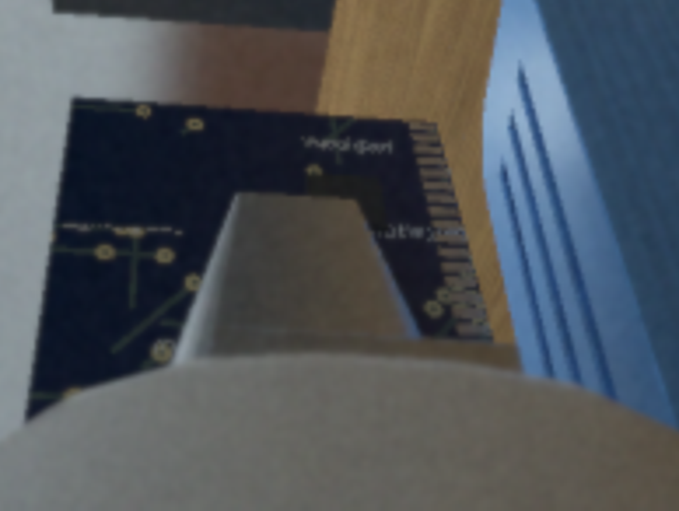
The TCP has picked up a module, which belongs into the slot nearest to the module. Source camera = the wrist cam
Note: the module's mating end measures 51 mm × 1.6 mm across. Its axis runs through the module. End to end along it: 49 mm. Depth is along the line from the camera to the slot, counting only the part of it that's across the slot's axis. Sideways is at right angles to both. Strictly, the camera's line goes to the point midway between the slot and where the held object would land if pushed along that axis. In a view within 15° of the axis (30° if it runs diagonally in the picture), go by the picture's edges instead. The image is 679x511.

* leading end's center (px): (478, 291)
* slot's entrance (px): (550, 280)
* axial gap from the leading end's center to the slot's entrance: 8.8 mm
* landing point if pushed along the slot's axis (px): (554, 296)

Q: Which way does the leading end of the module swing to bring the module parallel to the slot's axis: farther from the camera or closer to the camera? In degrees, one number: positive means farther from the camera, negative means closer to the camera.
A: -6

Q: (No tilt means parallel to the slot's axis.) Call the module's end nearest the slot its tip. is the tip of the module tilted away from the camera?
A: yes

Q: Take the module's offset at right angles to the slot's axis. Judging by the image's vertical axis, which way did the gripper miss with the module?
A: Down
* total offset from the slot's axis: 2.1 mm
